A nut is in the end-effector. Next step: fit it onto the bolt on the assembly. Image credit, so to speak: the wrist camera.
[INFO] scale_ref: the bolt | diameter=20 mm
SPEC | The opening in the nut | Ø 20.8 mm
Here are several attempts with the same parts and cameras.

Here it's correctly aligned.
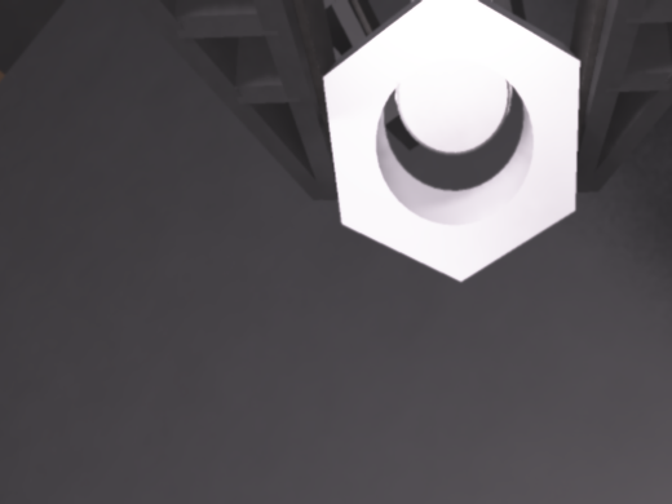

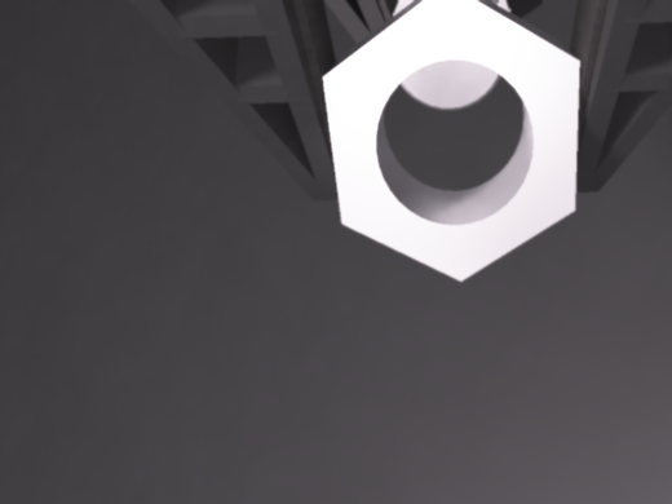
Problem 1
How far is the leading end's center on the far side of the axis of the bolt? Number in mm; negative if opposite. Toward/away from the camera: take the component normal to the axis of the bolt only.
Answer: 4

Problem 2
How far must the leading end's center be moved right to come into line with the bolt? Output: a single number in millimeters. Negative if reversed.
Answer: -3
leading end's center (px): (453, 119)

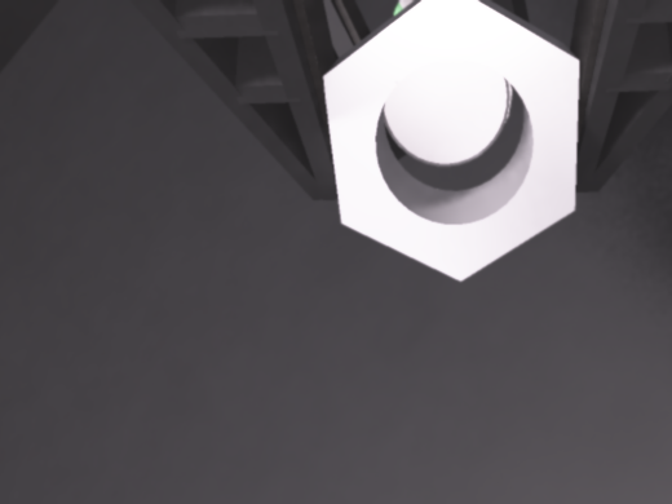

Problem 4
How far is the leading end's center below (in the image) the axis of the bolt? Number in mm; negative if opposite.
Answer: 3

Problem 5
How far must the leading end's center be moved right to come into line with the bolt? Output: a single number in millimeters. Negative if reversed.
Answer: -1
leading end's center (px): (454, 119)

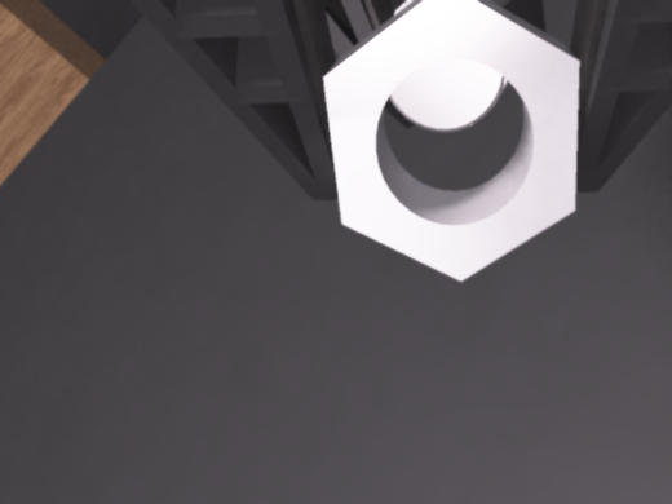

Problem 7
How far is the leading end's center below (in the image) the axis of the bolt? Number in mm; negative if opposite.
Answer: 7

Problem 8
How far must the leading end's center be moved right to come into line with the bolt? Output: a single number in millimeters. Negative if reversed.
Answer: -2
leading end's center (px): (453, 119)

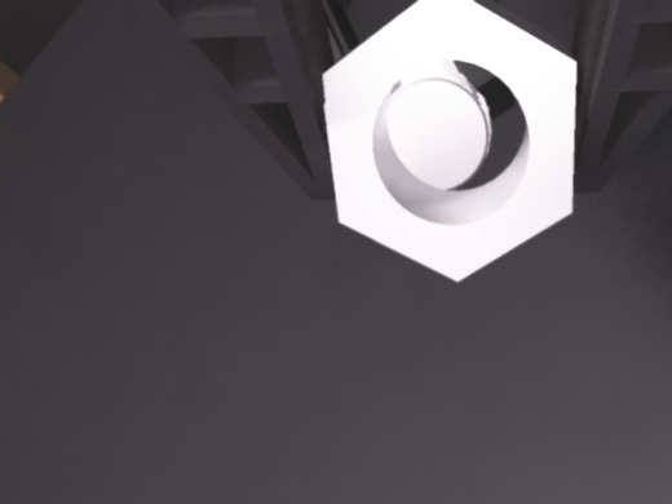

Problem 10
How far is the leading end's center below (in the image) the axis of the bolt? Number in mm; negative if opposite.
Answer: -7

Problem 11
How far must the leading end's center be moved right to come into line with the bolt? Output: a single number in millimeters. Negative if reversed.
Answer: -4
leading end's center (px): (456, 119)

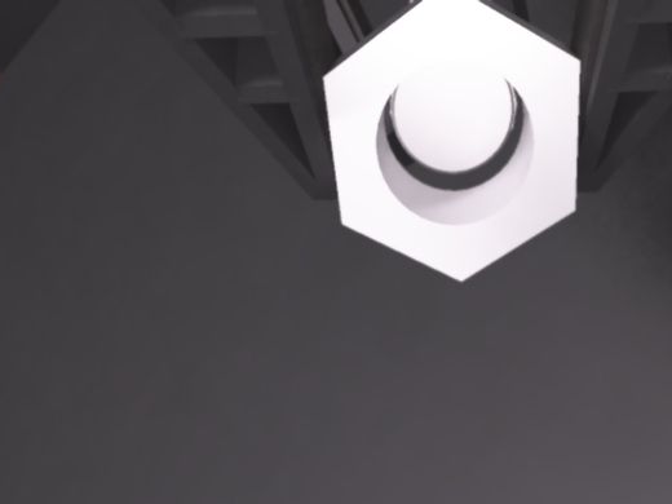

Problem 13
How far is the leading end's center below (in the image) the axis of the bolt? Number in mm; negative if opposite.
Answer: 0

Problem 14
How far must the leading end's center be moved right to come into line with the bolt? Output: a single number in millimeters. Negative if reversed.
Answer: 0
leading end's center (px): (453, 119)

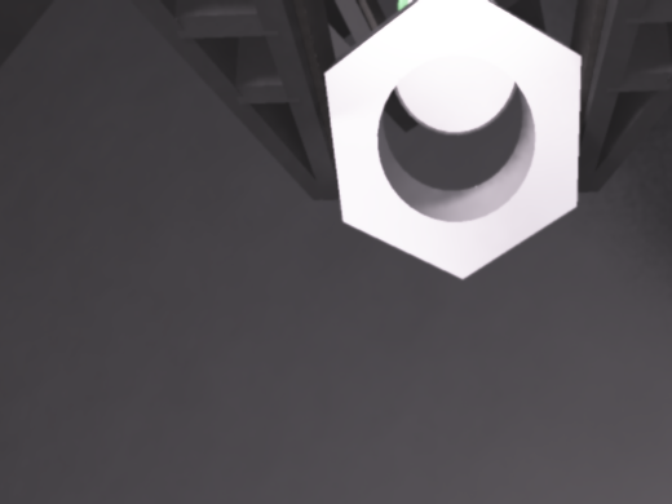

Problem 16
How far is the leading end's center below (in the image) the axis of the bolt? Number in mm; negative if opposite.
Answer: 7

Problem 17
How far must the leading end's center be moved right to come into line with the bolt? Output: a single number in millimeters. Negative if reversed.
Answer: 0
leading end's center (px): (452, 119)

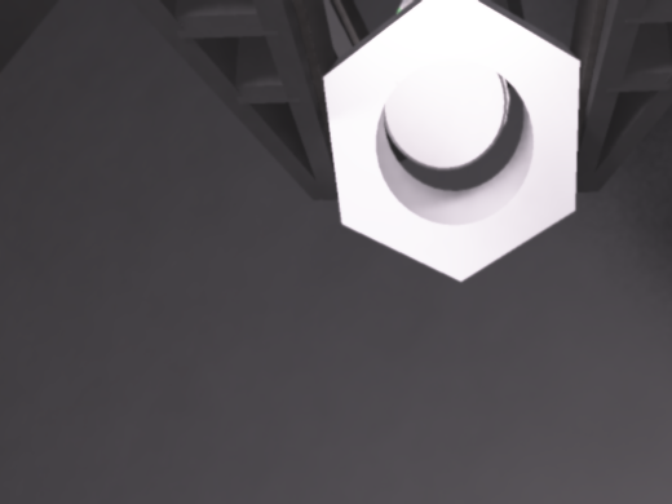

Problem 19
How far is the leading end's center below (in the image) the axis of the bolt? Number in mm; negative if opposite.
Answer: 1

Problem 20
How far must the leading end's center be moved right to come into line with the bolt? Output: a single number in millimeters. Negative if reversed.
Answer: -1
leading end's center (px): (453, 119)
